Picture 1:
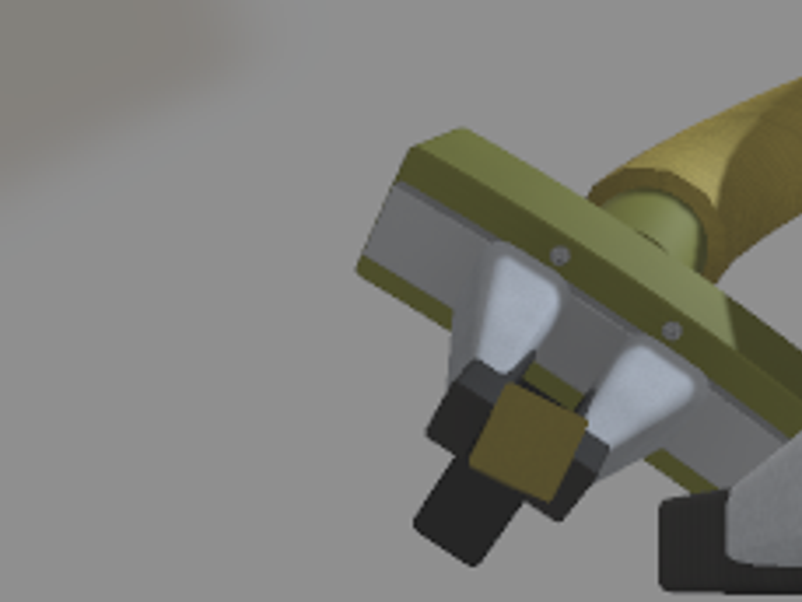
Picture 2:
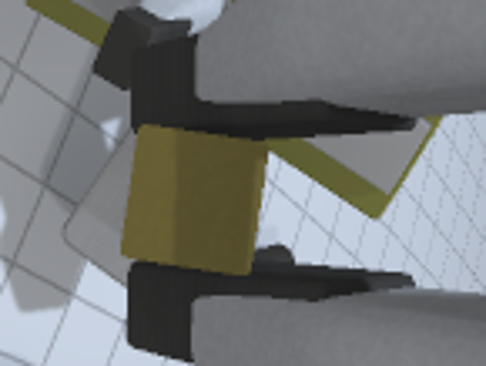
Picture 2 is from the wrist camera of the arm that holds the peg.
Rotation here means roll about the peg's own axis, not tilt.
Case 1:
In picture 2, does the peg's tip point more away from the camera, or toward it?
away
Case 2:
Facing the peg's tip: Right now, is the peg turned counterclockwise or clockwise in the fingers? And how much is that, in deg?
counterclockwise, 8 degrees
